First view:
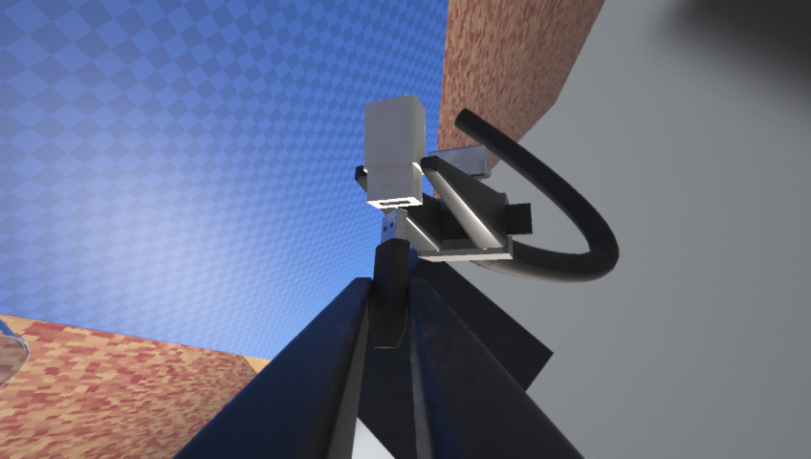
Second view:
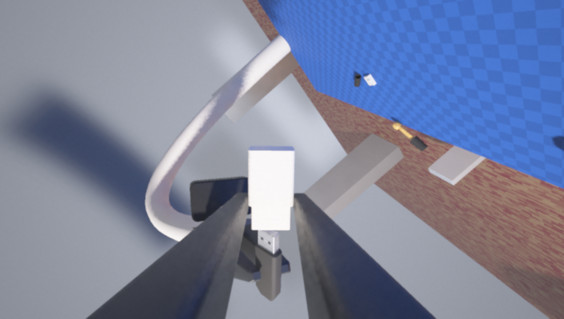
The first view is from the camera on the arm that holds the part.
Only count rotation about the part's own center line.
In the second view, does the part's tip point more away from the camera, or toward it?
toward
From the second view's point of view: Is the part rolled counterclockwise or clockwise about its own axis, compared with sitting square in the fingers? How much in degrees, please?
28° counterclockwise
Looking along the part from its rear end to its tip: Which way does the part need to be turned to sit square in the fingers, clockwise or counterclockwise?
counterclockwise
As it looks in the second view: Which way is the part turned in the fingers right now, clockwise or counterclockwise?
counterclockwise
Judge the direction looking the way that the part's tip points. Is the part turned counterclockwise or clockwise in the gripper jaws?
clockwise
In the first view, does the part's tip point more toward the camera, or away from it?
away
